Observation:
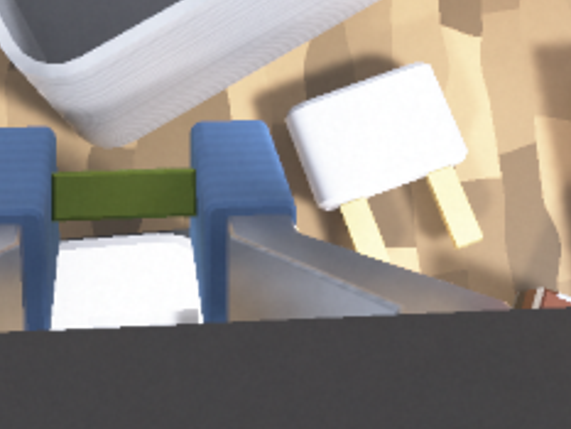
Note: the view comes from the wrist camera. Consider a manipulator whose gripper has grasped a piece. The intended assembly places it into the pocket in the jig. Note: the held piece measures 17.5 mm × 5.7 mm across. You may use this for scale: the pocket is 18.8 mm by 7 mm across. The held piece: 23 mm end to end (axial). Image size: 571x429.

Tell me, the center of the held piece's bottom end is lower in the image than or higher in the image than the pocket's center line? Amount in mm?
19 mm higher

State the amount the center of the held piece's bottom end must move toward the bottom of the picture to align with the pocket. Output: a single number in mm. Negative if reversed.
19

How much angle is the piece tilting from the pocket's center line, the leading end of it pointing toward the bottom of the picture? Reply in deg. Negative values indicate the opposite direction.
-9

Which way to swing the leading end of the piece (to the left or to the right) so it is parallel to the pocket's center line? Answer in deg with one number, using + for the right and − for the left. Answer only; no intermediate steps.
7

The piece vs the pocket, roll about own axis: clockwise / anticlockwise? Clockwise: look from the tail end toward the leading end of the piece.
Clockwise

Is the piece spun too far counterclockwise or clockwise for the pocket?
Clockwise

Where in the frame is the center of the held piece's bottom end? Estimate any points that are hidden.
(124, 189)

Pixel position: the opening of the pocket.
(143, 333)

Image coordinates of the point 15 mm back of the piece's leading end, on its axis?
(124, 193)

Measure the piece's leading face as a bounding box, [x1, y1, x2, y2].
[65, 170, 183, 209]

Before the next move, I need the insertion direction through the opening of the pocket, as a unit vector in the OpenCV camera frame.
[0.05, 0.32, 0.94]

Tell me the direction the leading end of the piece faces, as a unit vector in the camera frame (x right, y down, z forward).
[-0.07, 0.18, 0.98]

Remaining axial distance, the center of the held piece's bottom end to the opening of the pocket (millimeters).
Can't tell exactly when looking along the axis: probably 28 to 47 mm. A side view would settle it.

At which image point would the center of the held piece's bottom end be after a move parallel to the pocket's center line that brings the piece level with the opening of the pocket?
(148, 216)

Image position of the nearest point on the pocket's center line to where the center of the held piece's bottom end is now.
(117, 334)

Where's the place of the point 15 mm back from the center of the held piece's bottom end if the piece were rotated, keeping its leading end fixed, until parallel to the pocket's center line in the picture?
(110, 174)

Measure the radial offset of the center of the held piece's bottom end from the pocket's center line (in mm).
19
